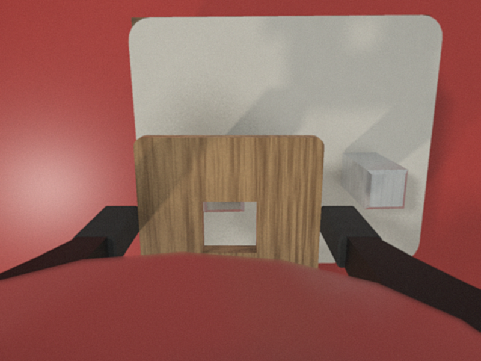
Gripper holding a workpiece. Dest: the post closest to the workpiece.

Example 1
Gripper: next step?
Shift the workpiece 2.2 mm to the left. Then push it straight on.
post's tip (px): [223, 193]
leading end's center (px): [230, 221]
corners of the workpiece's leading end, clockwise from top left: [137, 134], [321, 134], [312, 298], [148, 298]
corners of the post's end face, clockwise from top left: [206, 177], [240, 176], [240, 209], [207, 209]
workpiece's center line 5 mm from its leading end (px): [229, 227]
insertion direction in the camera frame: [-0.02, -0.26, 0.97]
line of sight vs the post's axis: 16.8°
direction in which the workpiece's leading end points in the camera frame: [0.00, -0.25, 0.97]
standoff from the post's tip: 27.0 mm
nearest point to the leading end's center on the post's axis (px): [222, 221]
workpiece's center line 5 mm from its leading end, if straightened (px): [230, 227]
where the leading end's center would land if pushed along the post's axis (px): [230, 193]
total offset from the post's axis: 2.2 mm
